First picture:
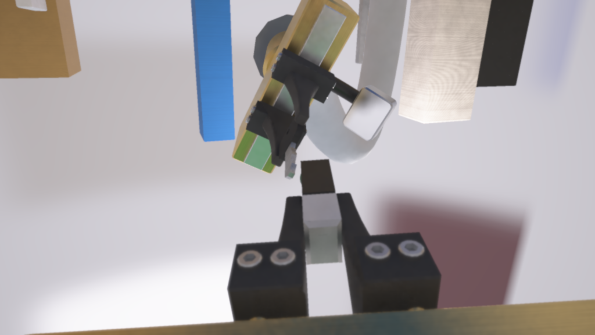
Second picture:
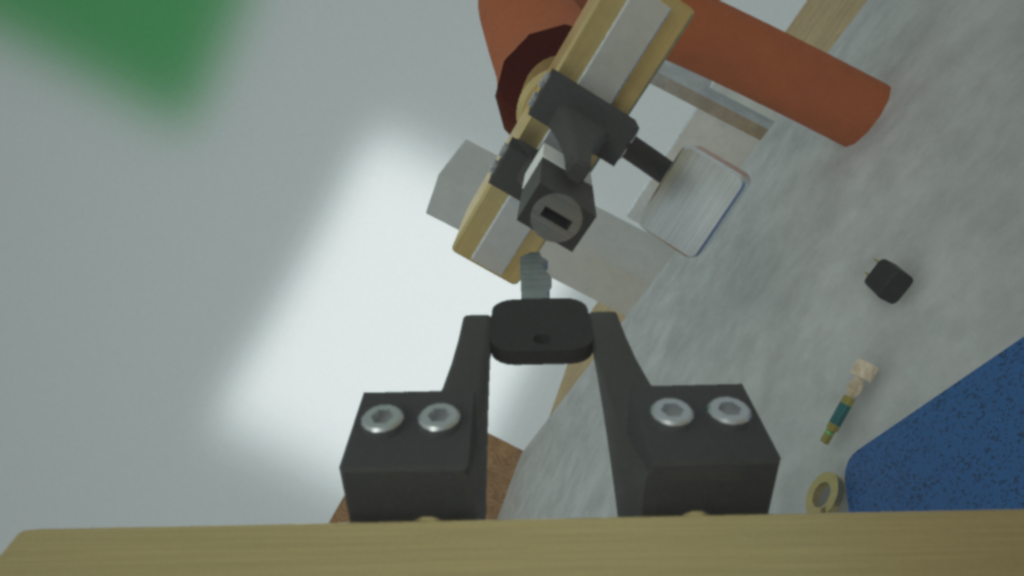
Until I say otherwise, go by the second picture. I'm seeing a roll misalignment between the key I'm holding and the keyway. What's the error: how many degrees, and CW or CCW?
32° CCW

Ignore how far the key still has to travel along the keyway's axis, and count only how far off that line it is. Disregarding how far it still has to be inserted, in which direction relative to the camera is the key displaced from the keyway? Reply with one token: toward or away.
away

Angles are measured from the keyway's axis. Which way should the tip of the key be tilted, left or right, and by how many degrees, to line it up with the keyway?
Right, 4 degrees

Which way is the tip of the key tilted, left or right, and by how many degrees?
Left, 4 degrees

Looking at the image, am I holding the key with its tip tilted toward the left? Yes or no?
Yes

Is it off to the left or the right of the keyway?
left

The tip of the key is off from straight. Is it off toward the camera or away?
toward
